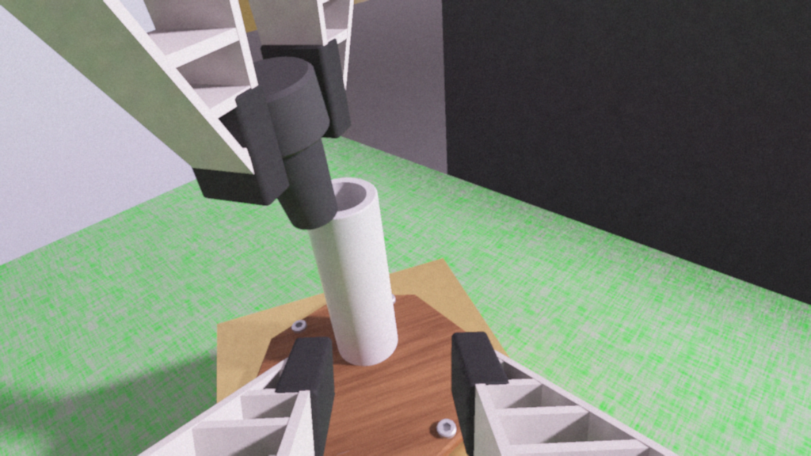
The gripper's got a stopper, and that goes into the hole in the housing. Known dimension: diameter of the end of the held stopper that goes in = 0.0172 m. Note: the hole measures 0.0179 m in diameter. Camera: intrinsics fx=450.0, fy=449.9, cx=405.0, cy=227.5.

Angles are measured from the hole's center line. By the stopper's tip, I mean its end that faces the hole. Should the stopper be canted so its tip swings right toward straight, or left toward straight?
Left

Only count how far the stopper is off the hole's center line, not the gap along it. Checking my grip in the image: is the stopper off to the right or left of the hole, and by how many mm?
Left, 8.3 mm

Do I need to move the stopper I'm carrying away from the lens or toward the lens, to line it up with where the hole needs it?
I need to move it away from the lens.

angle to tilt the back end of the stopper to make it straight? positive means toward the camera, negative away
-5°

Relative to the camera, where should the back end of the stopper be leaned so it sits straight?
Away from the camera
